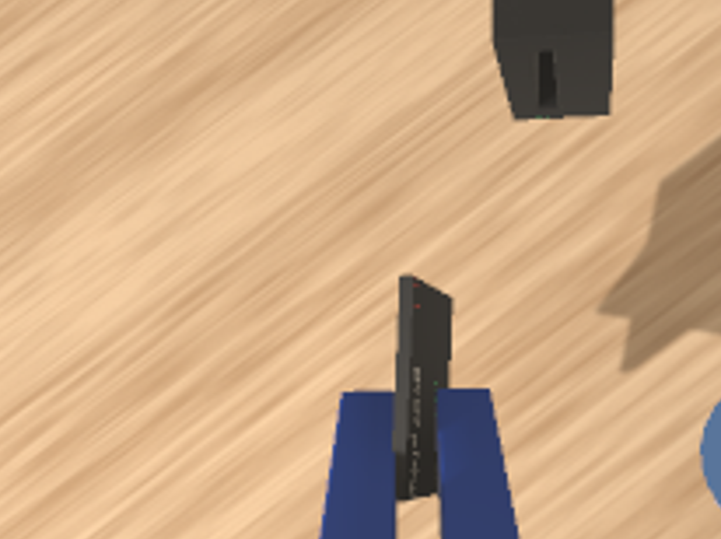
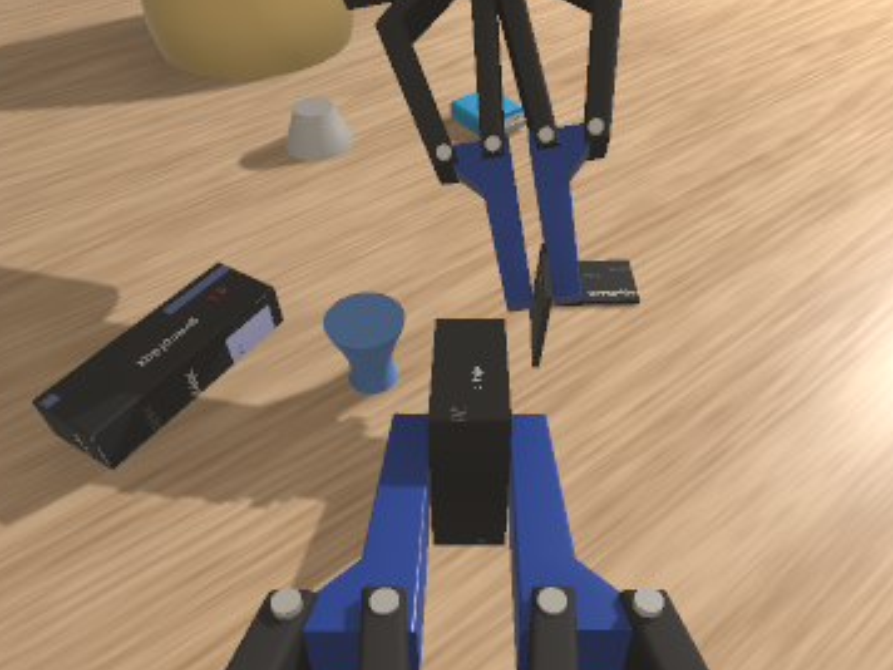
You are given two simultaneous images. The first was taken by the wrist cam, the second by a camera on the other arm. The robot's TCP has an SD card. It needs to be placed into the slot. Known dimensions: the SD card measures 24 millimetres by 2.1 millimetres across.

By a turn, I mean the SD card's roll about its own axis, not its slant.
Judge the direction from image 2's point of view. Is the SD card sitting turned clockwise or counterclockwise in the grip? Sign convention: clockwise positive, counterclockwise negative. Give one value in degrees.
16
